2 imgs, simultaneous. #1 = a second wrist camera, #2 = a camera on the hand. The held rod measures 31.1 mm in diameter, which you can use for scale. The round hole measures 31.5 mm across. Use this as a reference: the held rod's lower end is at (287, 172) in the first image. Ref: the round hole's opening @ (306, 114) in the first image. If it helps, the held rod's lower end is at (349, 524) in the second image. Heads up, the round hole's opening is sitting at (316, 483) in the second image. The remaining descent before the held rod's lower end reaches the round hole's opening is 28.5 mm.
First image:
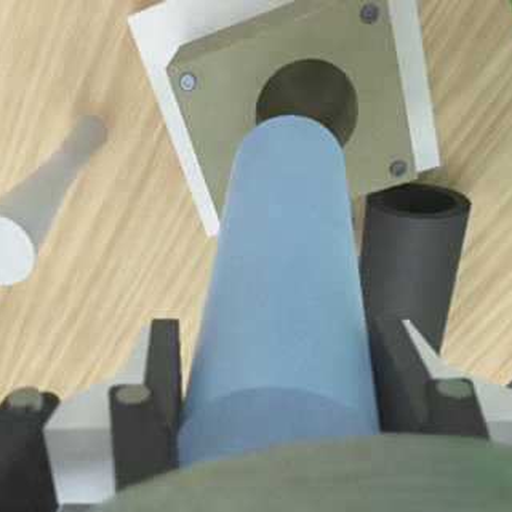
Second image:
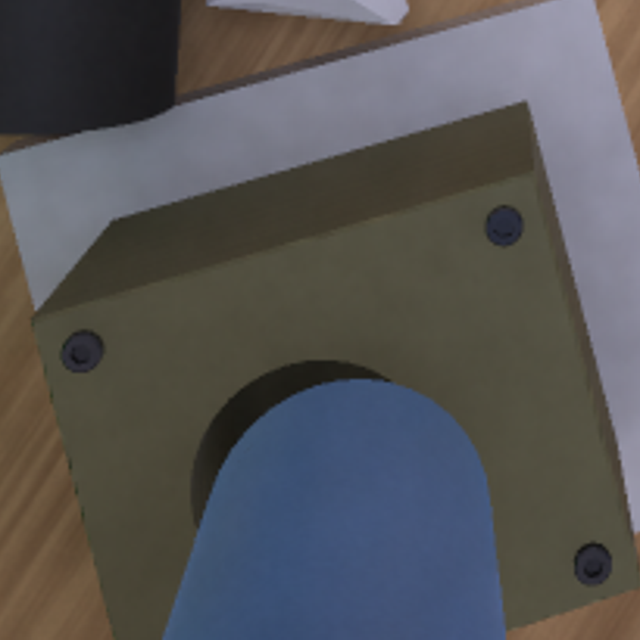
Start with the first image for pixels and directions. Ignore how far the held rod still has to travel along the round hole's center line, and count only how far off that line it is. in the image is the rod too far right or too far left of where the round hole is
too far left
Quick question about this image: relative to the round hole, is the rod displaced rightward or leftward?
It's displaced leftward.
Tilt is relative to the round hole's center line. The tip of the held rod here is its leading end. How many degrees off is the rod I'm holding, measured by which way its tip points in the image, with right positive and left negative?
2°
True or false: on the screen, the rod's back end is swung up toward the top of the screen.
False
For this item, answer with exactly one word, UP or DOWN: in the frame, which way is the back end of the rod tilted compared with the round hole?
DOWN
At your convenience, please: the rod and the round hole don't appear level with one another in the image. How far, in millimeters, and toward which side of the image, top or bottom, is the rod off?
Toward the bottom, 8.7 mm
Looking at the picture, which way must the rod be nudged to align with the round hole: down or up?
Up
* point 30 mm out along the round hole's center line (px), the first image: (312, 142)
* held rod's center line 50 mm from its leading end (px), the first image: (284, 262)
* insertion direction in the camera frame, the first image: [0.08, -0.58, 0.81]
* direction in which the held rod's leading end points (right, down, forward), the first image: [0.12, -0.64, 0.76]
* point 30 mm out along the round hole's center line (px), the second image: (285, 610)
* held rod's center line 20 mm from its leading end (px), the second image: (340, 607)
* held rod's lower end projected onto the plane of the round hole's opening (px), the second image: (369, 416)
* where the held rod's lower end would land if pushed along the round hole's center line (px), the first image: (284, 143)
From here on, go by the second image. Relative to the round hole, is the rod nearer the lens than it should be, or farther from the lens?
Nearer
